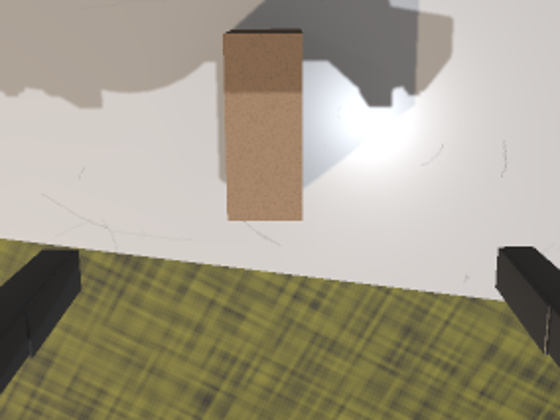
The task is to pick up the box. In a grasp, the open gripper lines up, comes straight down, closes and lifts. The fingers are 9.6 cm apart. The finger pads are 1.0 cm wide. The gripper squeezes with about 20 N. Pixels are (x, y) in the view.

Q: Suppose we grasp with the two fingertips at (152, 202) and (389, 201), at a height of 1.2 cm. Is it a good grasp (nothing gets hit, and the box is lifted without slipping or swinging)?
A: Yes.
